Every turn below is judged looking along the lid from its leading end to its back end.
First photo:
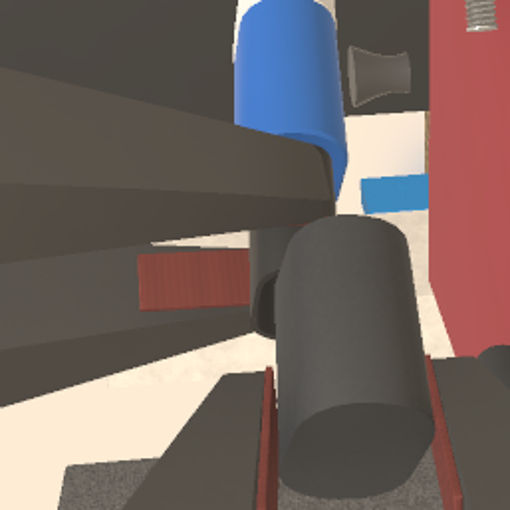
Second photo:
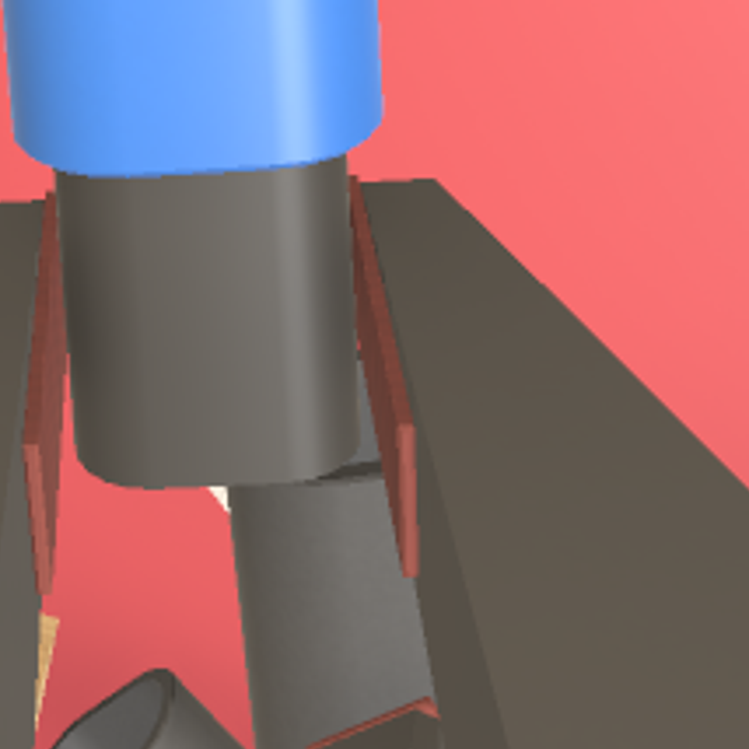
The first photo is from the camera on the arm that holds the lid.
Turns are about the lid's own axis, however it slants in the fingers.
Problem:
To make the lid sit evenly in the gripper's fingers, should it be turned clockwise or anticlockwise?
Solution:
Clockwise

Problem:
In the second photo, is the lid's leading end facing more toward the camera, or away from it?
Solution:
Toward

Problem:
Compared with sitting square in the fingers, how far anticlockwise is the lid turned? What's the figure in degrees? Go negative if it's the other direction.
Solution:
16

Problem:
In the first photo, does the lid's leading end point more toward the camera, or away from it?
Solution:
Away
